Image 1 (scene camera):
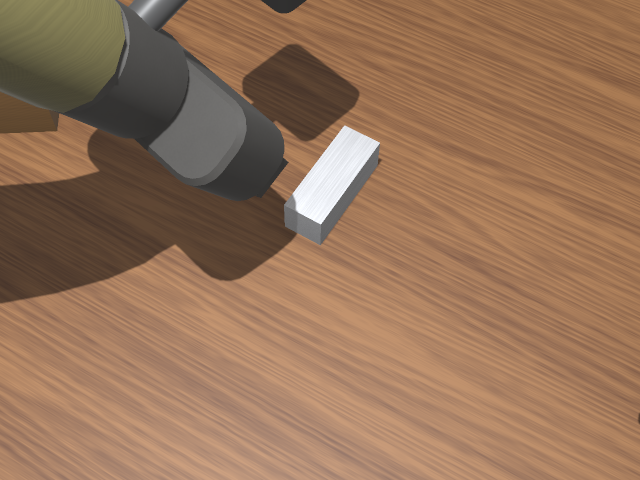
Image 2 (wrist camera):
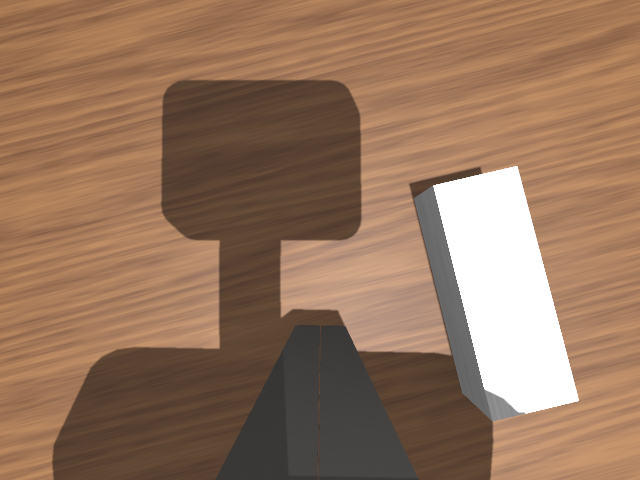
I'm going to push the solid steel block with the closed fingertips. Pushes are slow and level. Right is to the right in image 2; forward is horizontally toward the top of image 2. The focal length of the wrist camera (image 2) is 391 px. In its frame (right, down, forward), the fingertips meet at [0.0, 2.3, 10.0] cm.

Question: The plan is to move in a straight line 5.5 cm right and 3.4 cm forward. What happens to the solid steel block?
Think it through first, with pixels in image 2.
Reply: The push goes from [320, 330] to [532, 199].
In image 2, it goes mostly right.
The center of mass is at [487, 288]. Projected to the push's height, it's at [491, 289].
The push's line passes above the center of mass.
Pushing right, above the center of mass, turns it clockwise.
Answer: It slides, and turns clockwise by about 45° (seen from above).
